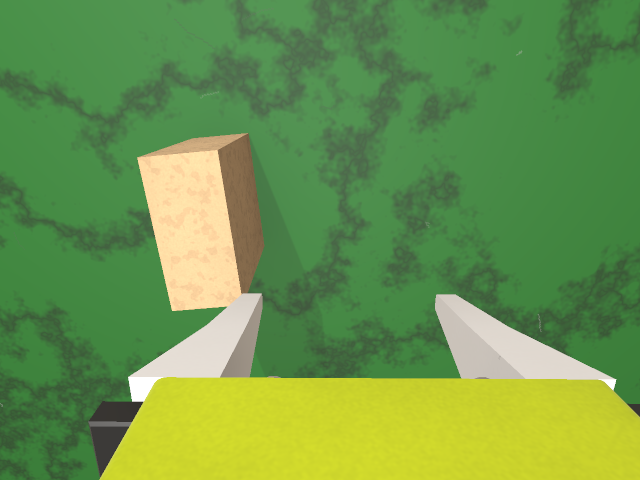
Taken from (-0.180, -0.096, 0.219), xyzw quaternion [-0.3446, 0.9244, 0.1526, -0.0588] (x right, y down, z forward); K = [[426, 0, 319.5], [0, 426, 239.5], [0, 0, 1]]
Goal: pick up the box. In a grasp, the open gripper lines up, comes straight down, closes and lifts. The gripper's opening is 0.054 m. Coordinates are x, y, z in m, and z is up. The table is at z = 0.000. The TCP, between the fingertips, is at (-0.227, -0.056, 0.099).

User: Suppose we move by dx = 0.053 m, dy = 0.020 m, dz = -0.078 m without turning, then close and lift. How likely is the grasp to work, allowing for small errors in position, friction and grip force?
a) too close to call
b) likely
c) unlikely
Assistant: b

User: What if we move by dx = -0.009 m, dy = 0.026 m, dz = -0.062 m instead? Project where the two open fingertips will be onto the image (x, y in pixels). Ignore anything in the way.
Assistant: (259, 289) and (374, 290)

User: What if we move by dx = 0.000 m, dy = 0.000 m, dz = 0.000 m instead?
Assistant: (261, 299) and (434, 300)

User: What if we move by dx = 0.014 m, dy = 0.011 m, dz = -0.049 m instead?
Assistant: (233, 245) and (362, 246)

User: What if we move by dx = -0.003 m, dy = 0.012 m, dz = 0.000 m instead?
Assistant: (245, 331) and (414, 332)
